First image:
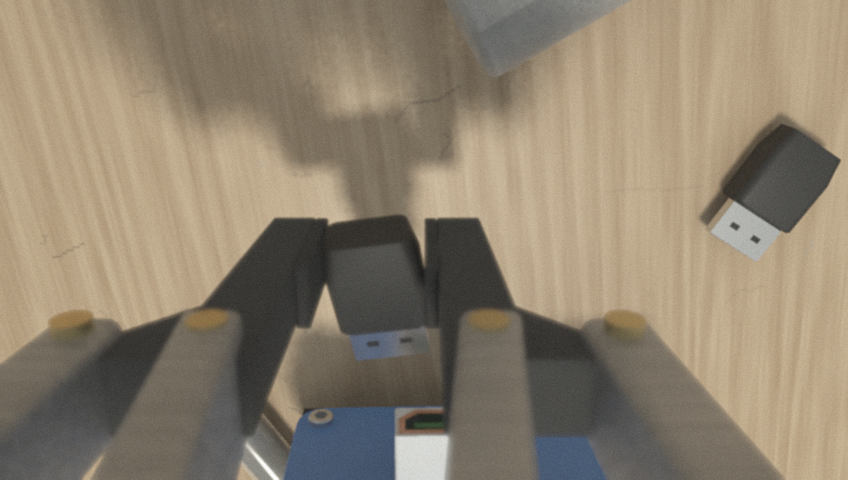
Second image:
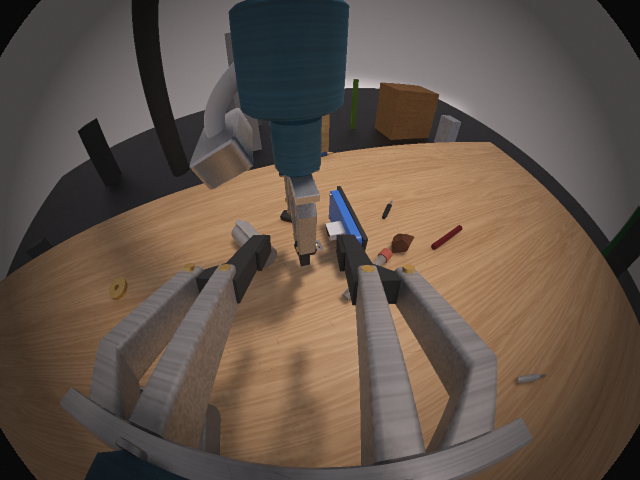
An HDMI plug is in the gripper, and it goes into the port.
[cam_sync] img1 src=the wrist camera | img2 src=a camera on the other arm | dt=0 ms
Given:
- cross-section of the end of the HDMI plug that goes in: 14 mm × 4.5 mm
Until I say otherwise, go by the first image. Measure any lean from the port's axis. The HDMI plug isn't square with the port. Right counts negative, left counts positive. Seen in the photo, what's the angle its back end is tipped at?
8°
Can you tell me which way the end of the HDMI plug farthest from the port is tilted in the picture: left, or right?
Left
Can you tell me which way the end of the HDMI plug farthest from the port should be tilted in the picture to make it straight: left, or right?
Right
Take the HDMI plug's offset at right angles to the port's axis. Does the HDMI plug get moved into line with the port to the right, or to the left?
right
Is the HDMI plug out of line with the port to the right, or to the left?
left
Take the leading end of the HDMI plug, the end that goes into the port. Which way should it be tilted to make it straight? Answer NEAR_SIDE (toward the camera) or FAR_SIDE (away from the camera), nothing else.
NEAR_SIDE
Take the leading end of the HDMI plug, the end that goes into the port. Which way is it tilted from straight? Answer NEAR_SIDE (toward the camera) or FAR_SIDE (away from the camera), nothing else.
FAR_SIDE
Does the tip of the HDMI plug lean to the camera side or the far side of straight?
It leans to the far side, by 19°.
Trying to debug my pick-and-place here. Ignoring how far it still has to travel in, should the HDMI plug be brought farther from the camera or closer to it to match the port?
Closer
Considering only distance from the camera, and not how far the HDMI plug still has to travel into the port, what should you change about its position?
Move it closer to the camera
